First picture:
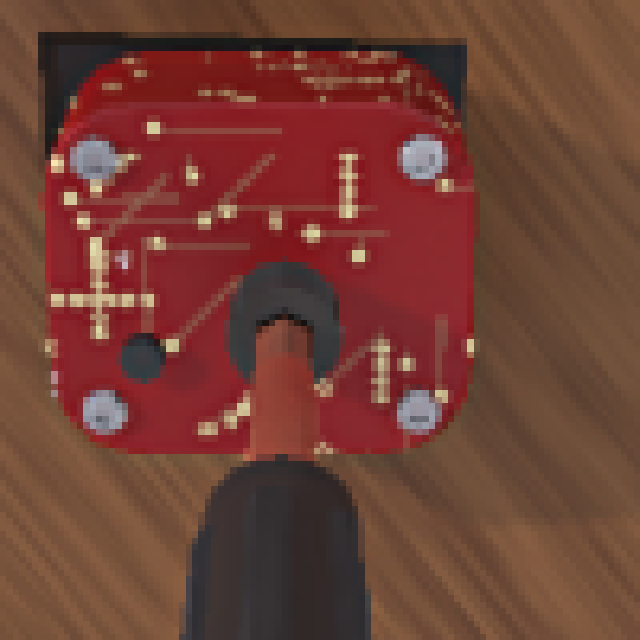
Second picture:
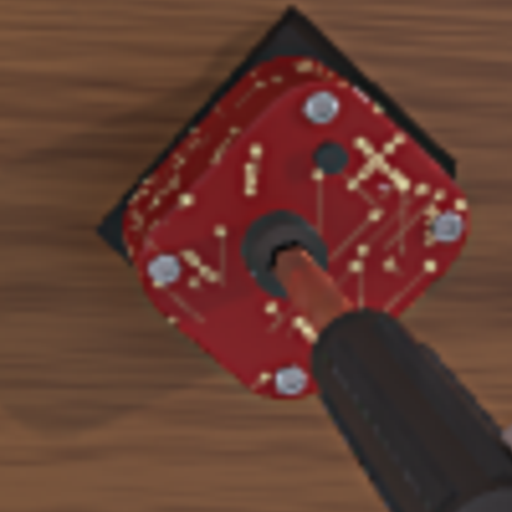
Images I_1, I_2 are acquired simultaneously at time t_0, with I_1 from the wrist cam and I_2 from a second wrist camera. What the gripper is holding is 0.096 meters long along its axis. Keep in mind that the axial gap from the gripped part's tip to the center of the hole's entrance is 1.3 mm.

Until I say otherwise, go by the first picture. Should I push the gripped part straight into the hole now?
Yes. It's lined up and straight, so slide it straight in.
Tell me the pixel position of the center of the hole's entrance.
(284, 341)
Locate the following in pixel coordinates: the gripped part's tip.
(284, 344)
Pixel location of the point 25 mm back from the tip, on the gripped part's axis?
(282, 451)
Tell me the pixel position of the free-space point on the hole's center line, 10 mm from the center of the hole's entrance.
(283, 380)
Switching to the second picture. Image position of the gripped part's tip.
(292, 264)
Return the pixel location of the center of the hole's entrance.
(289, 261)
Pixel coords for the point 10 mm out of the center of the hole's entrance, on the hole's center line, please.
(304, 281)
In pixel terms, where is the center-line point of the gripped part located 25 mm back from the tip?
(332, 319)
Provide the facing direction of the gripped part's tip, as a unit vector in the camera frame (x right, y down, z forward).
[0.00, -0.36, 0.93]
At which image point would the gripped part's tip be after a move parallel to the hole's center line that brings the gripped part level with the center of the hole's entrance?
(290, 262)
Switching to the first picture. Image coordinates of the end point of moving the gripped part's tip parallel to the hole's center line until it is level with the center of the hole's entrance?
(284, 340)
